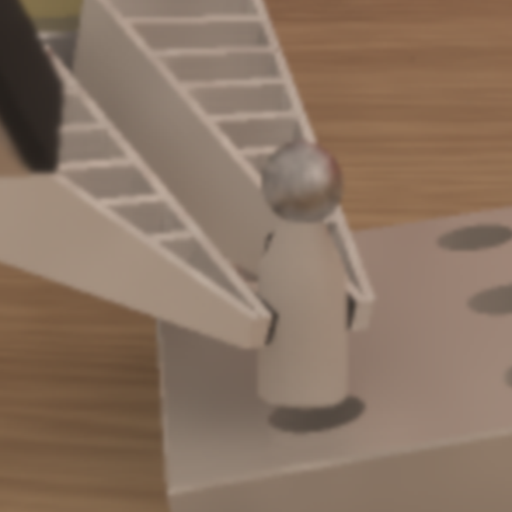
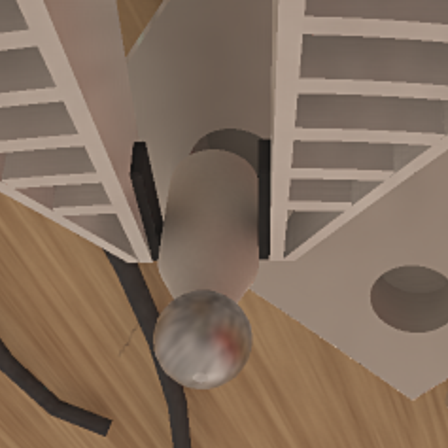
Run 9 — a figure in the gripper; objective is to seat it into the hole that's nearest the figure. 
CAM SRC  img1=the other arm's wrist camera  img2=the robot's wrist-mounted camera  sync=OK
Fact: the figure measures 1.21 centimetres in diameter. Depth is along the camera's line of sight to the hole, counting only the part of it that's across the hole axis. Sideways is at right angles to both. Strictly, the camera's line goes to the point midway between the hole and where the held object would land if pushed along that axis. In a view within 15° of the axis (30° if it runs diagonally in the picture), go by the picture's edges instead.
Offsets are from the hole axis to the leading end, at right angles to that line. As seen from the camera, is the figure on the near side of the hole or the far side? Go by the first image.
near
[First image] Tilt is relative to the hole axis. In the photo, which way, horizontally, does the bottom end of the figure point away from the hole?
Left
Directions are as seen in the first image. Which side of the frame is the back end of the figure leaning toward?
Right
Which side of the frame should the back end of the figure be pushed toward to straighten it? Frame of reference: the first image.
Left
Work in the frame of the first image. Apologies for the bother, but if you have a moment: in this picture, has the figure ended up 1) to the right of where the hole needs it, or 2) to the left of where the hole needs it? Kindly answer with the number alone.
2
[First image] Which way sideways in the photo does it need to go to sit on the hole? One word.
right
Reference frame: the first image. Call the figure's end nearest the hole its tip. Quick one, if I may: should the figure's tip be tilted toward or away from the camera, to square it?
Away
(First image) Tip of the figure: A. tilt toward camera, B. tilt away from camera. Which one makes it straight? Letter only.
B
